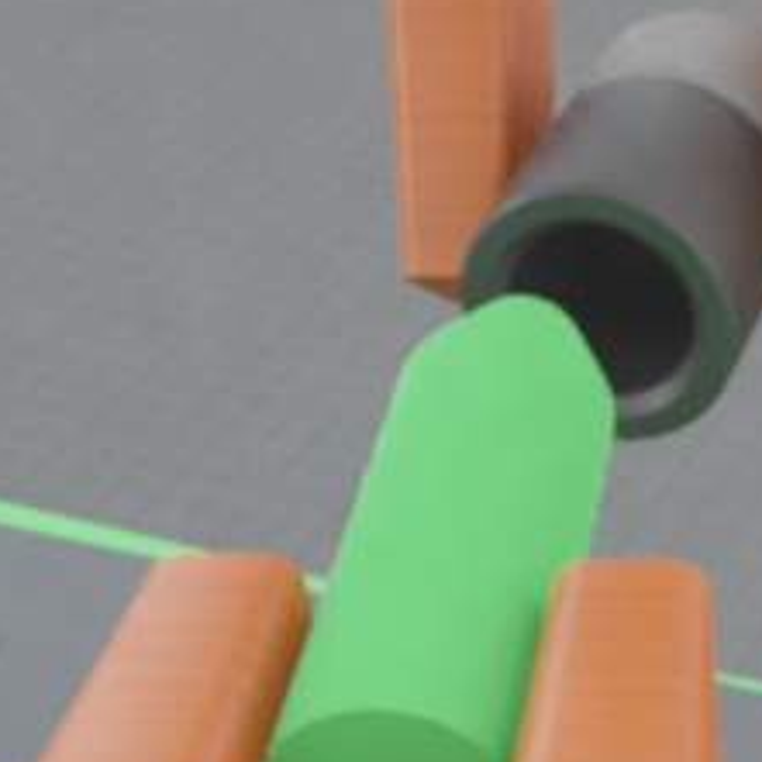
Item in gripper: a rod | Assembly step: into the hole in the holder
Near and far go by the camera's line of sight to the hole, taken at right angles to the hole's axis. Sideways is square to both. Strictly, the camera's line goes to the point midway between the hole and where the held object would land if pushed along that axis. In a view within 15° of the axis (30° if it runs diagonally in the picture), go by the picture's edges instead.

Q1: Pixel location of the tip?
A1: (524, 347)
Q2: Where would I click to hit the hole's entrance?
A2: (596, 319)
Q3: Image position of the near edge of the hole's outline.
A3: (639, 250)
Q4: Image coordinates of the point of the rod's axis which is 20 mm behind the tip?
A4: (457, 582)
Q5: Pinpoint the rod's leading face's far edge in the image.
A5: (500, 389)
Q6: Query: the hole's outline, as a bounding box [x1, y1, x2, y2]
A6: [502, 231, 689, 404]
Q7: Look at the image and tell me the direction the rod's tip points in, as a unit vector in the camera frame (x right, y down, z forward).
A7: [0.02, -0.61, 0.79]
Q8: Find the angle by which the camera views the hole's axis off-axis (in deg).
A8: 35°
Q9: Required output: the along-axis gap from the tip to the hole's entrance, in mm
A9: 11 mm
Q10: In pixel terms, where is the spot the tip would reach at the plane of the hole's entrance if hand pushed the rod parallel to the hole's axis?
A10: (592, 241)
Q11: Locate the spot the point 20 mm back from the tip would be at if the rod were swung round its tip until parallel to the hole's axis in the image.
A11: (376, 579)
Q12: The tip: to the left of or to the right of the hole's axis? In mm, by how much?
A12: left, 2 mm
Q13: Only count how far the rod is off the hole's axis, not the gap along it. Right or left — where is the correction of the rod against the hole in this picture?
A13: Right
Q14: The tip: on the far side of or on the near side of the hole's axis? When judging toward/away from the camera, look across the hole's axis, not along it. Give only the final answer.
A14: near side
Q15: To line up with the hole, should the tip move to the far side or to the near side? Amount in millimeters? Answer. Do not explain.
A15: far side, 4 mm
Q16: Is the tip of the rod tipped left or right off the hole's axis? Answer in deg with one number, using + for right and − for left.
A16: -8
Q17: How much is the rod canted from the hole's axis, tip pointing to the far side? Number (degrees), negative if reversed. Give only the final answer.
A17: 6
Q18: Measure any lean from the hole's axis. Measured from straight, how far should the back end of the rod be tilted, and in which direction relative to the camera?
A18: 6°, away from the camera
